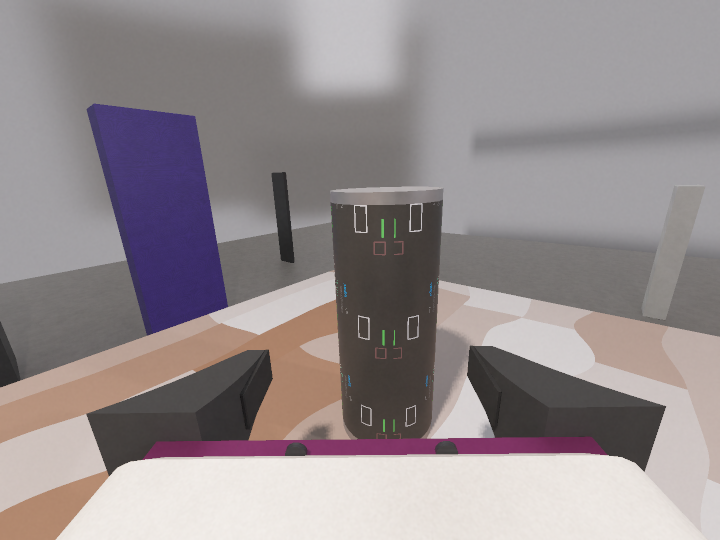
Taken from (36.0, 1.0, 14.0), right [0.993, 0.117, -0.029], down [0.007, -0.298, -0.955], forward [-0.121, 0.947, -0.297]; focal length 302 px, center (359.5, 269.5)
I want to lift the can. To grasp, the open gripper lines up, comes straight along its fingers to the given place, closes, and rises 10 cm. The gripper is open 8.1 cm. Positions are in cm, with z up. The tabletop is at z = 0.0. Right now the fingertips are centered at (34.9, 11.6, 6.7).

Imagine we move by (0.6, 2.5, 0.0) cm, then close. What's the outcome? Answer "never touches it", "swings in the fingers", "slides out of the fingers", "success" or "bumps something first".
slides out of the fingers
